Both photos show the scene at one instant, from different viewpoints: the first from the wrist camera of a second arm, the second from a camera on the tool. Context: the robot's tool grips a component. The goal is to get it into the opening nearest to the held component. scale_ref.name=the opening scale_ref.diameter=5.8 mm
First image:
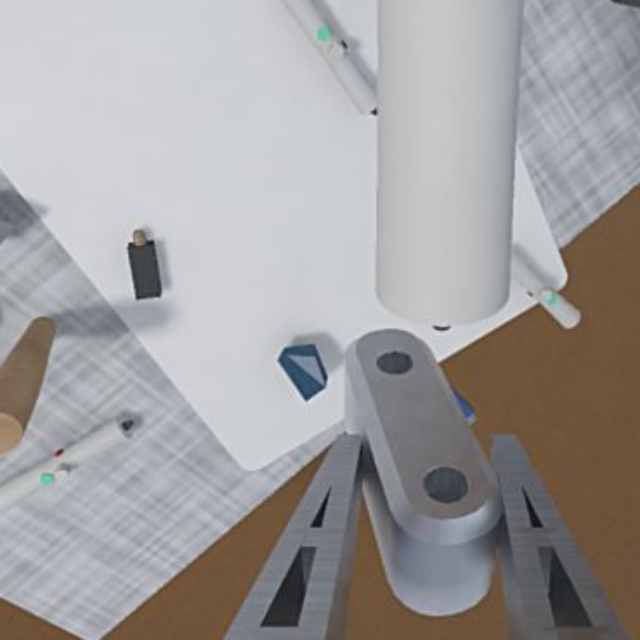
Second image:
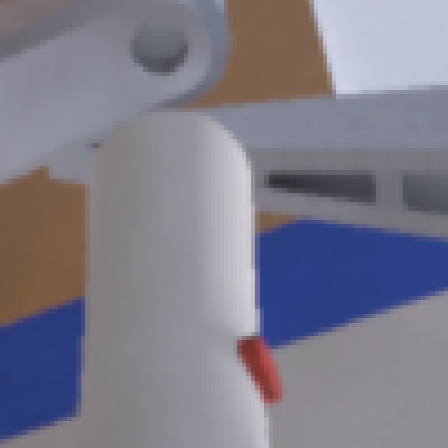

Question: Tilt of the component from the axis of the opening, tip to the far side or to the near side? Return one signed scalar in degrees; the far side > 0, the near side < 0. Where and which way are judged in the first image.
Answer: 0

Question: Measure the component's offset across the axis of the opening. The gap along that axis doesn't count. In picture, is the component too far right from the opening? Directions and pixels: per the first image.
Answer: No

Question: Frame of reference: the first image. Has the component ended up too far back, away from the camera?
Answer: No

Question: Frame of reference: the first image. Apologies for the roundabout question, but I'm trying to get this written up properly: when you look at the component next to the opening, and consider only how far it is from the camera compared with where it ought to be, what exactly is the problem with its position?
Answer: It's too close to the camera
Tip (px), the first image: (441, 325)
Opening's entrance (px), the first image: (446, 483)
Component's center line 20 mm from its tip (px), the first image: (446, 152)
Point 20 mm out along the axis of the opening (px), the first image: (457, 360)
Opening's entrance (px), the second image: (159, 48)
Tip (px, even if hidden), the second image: (169, 161)
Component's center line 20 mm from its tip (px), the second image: (170, 268)
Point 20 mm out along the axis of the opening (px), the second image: (160, 118)
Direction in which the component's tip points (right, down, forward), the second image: [-0.01, -0.33, 0.94]
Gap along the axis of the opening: 25.2 mm
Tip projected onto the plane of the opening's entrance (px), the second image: (167, 67)
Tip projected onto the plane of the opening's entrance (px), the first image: (429, 486)

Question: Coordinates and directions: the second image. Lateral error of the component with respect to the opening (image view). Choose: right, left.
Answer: Right
